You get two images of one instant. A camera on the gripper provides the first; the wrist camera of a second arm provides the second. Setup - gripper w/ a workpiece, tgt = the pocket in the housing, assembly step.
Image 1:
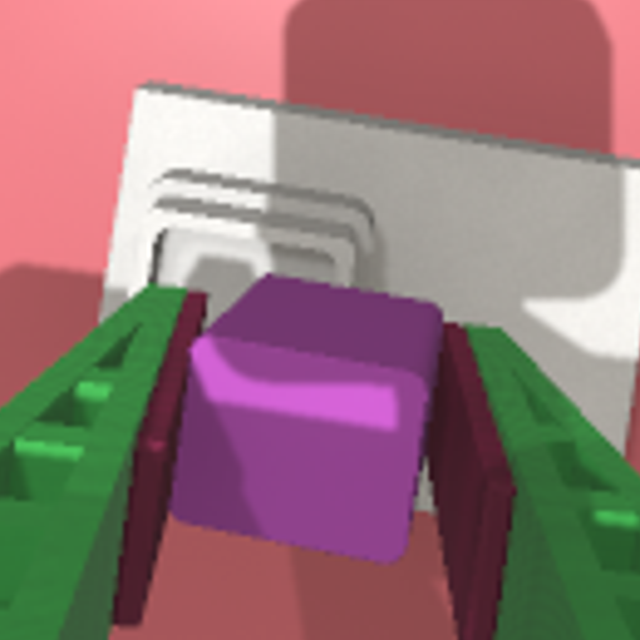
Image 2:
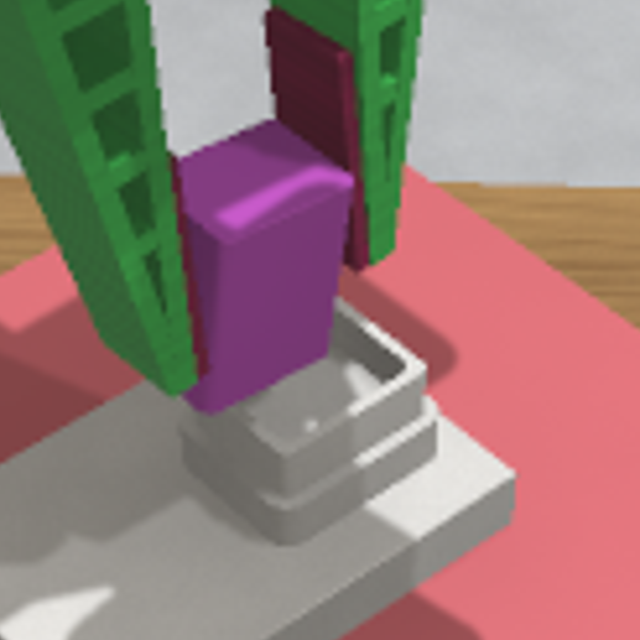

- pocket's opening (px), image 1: [237, 309]
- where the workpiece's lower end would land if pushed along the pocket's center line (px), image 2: [233, 416]
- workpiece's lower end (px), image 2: [230, 351]
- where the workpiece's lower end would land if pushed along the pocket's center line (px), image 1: [344, 327]
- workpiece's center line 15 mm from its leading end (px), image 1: [320, 401]
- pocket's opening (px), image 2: [308, 371]
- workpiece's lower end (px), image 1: [340, 361]
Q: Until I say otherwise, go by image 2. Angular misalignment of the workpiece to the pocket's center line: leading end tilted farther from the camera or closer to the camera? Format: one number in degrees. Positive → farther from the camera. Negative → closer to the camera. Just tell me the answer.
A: -1
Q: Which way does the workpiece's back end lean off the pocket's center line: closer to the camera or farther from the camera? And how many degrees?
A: 1 degree farther
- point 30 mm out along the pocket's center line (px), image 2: [307, 205]
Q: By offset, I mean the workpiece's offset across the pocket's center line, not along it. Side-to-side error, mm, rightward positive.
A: -10.5 mm
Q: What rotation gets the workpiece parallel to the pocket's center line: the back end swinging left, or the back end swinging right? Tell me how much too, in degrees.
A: 6 degrees left
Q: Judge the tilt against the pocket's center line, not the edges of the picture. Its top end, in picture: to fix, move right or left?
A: left
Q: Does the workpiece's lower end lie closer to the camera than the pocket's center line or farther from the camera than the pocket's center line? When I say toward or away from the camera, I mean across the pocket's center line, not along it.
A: closer
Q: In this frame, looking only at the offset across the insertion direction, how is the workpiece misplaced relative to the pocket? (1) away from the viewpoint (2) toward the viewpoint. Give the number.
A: 2
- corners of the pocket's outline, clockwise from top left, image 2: [204, 376], [330, 303], [412, 367], [286, 444]
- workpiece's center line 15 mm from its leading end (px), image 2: [240, 265]
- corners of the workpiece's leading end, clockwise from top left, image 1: [256, 270], [446, 303], [426, 455], [234, 418]
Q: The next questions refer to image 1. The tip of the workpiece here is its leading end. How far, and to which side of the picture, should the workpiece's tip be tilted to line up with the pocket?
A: 6° to the left
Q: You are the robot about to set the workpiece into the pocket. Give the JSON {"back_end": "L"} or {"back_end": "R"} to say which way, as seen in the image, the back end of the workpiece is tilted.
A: {"back_end": "L"}
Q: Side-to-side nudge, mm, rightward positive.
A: -13.3 mm
